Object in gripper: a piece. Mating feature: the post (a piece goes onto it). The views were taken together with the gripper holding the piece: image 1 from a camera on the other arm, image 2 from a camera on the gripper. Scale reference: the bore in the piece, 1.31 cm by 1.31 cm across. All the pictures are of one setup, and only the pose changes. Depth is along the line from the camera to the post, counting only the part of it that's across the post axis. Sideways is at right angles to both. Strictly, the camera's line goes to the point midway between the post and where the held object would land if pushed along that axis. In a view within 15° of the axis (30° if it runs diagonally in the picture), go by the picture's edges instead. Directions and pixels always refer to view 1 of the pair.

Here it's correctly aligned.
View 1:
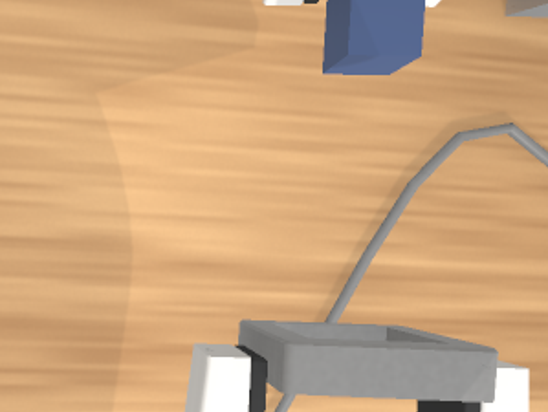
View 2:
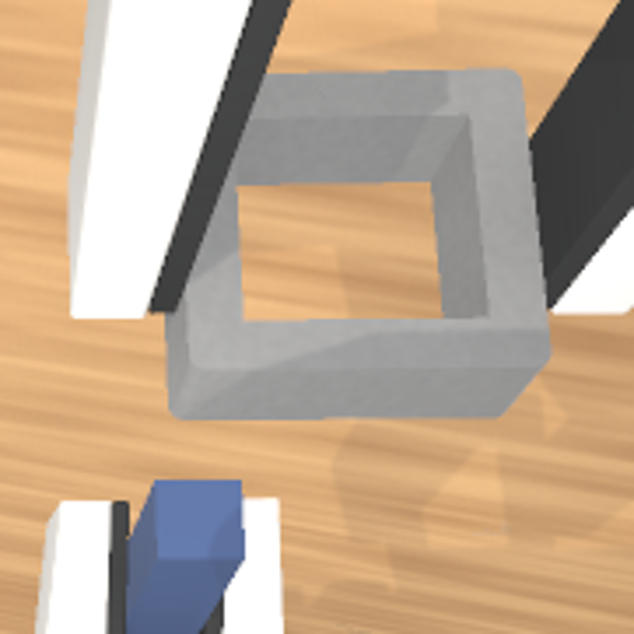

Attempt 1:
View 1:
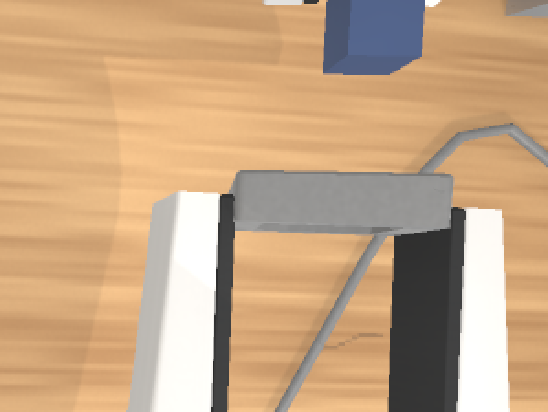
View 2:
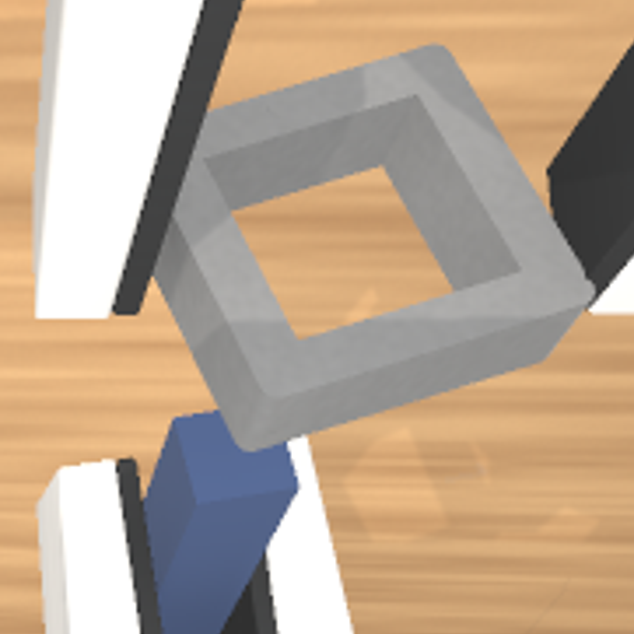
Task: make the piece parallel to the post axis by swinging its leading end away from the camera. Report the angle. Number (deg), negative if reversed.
-1.0
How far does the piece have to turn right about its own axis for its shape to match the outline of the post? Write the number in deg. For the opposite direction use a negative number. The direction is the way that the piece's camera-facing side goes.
9.6
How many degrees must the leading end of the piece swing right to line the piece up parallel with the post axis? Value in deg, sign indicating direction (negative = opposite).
-0.5
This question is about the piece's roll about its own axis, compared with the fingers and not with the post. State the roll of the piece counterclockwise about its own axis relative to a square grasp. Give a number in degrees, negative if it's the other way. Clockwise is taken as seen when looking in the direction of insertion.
19.6
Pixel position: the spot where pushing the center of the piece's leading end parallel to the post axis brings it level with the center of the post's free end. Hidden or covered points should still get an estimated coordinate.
(331, 72)

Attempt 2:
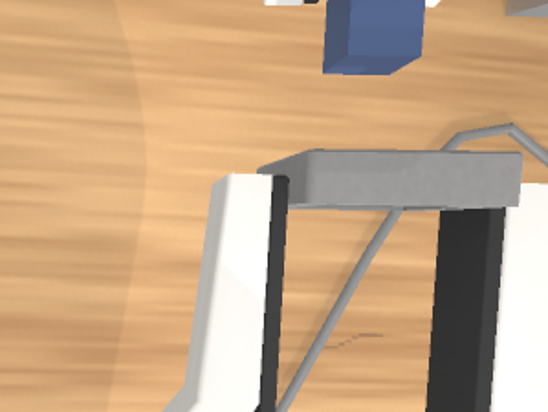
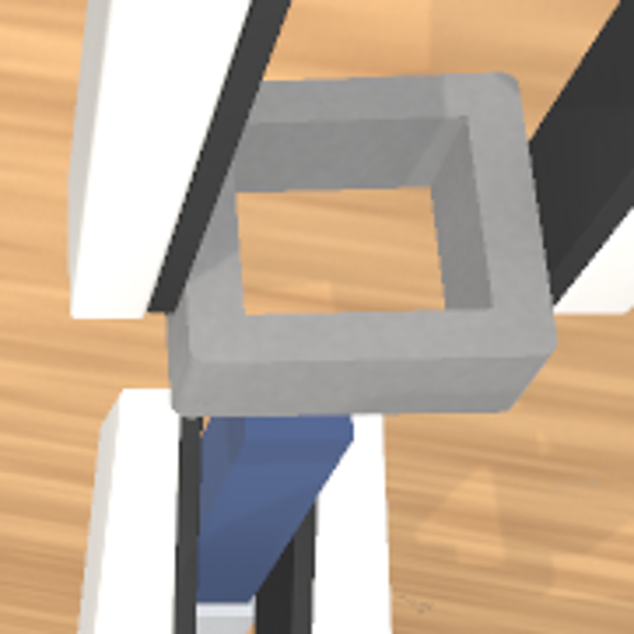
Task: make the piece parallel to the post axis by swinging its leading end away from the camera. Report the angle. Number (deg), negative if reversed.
2.1
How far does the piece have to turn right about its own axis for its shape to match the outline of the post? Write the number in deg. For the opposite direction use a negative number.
0.0
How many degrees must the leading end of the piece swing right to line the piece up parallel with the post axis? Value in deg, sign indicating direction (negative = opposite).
-0.1
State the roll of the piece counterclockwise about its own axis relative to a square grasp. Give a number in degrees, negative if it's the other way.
0.0
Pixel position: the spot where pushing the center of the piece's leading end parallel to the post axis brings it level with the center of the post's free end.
(378, 68)
